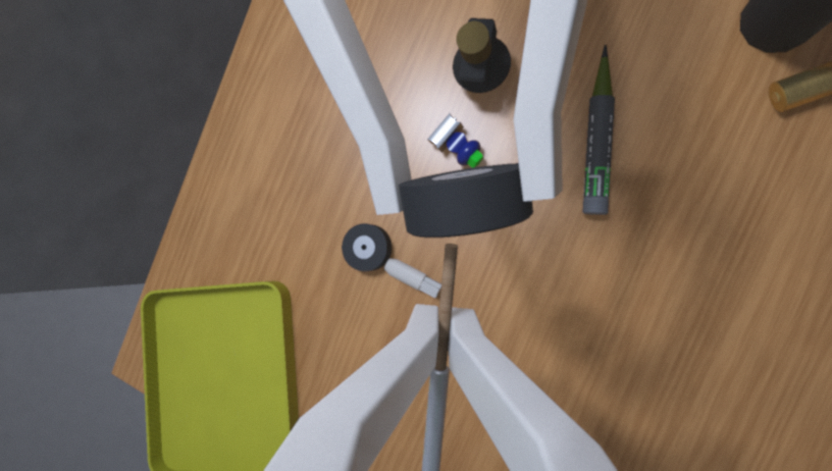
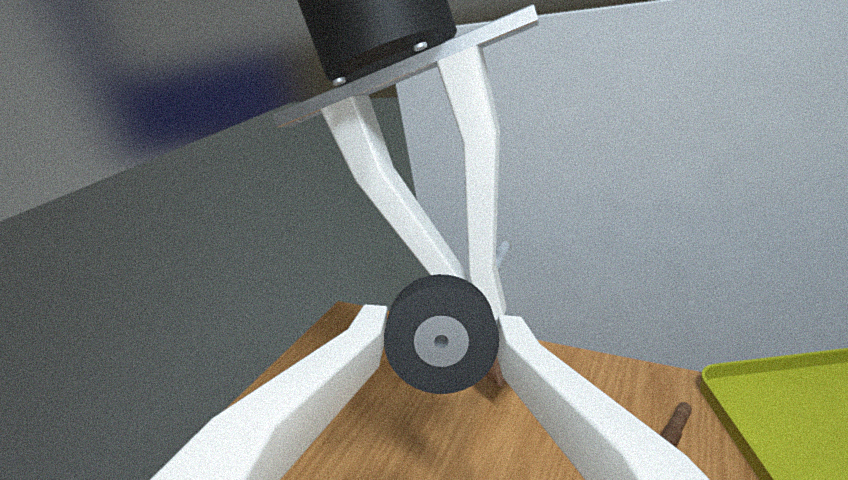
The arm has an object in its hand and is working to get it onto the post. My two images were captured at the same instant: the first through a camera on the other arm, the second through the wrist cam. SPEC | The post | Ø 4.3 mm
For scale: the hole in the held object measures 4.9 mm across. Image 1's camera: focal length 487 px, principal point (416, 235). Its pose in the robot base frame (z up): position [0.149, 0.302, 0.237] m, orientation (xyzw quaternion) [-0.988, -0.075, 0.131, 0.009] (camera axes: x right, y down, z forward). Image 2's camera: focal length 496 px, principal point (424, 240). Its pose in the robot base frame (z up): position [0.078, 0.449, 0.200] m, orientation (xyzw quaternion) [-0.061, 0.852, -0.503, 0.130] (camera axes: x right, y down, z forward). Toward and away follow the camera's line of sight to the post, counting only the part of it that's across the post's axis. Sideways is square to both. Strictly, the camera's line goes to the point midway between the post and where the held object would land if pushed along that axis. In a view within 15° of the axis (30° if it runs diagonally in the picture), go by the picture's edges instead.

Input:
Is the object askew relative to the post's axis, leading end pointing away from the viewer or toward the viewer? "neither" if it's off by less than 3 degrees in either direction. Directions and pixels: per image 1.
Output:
toward
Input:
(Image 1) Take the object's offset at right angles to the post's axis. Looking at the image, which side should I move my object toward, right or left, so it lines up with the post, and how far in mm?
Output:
Left, 4.8 mm
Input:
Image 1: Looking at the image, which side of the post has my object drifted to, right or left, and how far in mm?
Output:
Right, 4.8 mm
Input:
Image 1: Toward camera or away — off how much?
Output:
4.6 mm toward the camera.
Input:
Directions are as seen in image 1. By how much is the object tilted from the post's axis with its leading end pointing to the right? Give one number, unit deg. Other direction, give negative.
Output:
14
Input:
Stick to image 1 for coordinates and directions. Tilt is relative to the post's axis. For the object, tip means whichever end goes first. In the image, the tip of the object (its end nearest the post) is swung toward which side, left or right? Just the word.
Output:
right
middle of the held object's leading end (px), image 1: (469, 222)
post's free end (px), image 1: (451, 245)
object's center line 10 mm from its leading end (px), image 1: (464, 190)
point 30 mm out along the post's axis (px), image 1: (460, 152)
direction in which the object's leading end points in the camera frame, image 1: [0.17, 0.97, 0.19]
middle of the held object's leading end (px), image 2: (440, 324)
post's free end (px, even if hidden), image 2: (461, 325)
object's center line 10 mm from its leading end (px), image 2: (441, 335)
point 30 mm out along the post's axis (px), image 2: (443, 358)
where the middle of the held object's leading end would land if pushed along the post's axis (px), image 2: (446, 315)
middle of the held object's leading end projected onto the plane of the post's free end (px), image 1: (466, 251)
